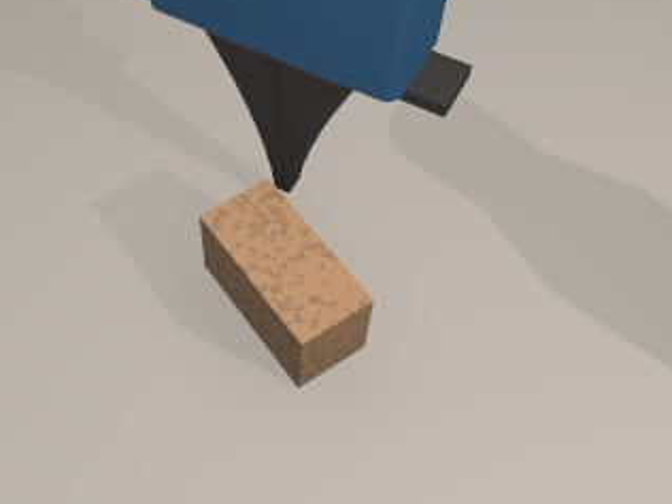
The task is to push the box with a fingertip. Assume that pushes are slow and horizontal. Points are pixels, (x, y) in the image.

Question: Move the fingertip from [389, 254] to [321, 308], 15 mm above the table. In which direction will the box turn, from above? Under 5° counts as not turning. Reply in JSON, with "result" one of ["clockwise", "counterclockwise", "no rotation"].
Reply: {"result": "clockwise"}
